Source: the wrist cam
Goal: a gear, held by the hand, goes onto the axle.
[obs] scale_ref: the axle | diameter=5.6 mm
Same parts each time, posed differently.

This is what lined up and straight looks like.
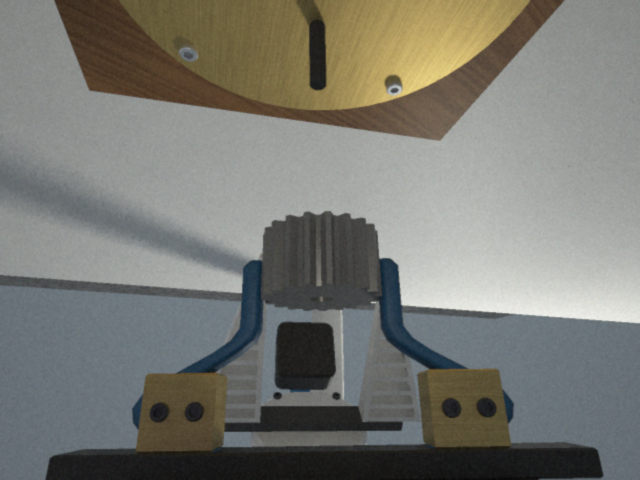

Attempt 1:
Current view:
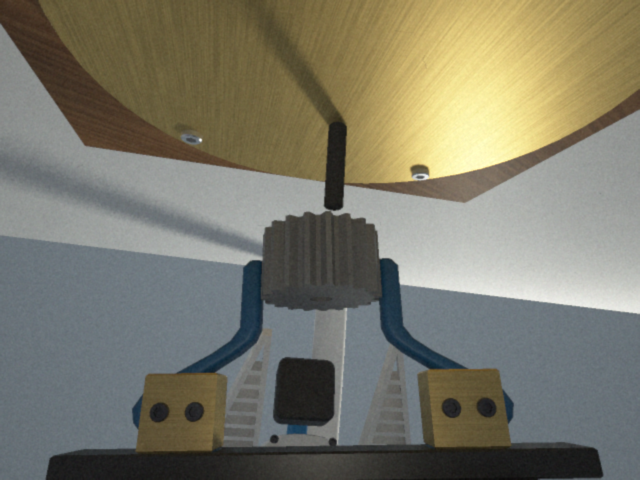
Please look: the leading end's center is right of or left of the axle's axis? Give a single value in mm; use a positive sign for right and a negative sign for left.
-3
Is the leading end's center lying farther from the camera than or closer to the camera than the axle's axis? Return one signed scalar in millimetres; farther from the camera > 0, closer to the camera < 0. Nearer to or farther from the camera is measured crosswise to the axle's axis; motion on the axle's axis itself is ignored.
-1

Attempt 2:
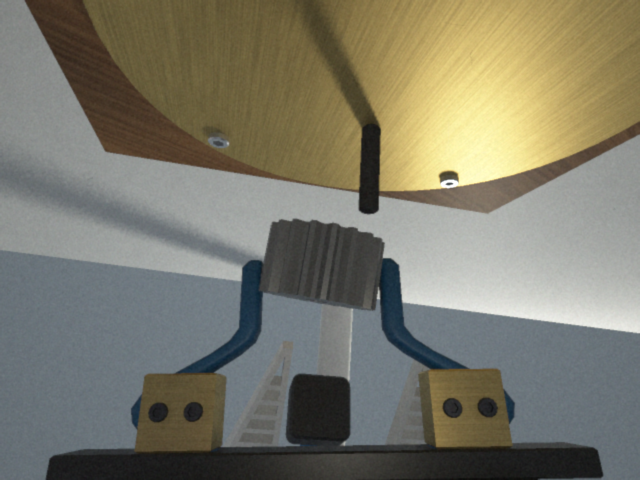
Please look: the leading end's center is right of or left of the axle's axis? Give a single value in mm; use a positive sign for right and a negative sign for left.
-11
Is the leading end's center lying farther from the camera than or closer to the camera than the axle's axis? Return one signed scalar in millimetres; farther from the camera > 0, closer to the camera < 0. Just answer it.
1

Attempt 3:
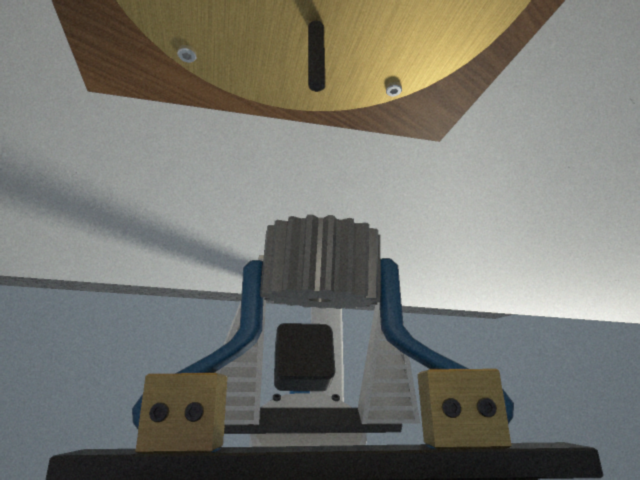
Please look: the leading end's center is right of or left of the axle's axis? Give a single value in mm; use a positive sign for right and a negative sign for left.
1
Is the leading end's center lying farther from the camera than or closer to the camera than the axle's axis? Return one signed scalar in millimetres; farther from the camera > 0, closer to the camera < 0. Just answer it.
0

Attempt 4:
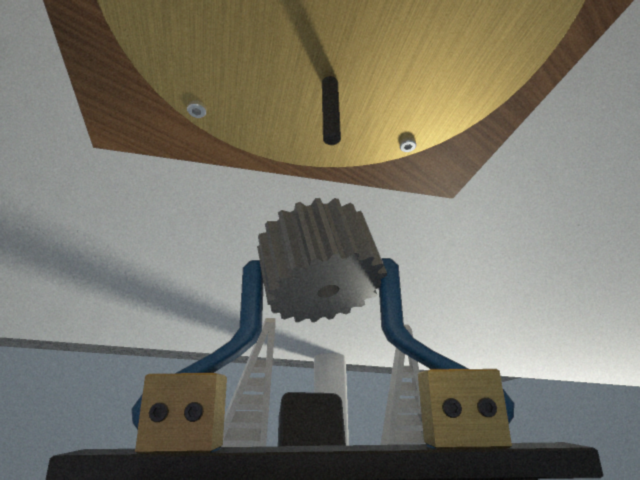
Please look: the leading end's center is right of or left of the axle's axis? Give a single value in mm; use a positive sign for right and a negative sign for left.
-6
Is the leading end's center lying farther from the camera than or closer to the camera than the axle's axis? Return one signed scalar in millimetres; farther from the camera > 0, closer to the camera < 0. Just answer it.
6

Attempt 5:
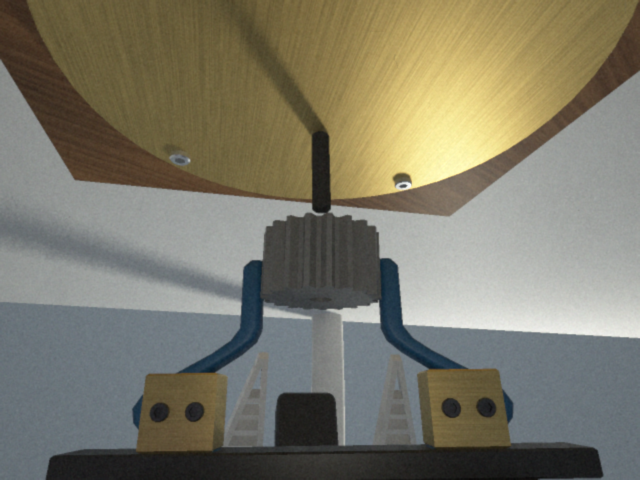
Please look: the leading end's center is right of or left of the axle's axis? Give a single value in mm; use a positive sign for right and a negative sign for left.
0
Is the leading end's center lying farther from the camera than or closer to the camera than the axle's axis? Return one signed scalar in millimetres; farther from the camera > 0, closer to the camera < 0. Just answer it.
-3

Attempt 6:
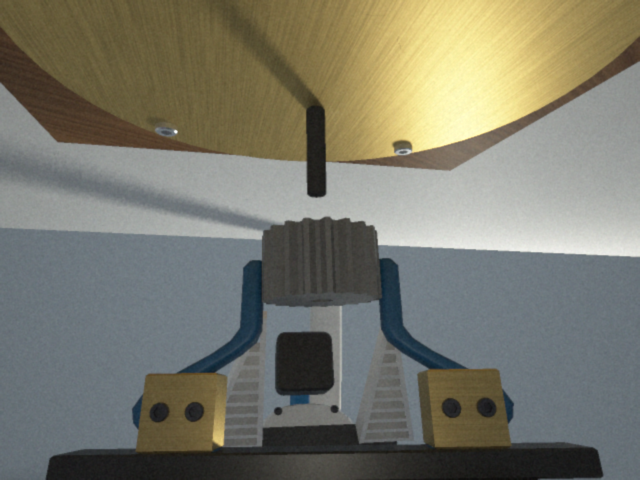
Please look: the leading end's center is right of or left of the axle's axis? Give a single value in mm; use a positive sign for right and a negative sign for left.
1
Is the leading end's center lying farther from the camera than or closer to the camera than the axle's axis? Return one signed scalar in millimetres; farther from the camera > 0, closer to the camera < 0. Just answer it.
-1

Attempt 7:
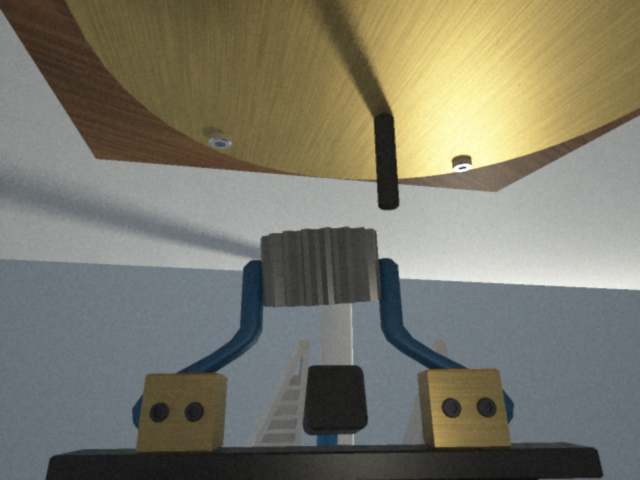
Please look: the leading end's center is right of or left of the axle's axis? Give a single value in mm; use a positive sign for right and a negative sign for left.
-19
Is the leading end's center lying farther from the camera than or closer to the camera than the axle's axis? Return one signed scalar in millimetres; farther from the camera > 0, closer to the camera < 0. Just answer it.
5
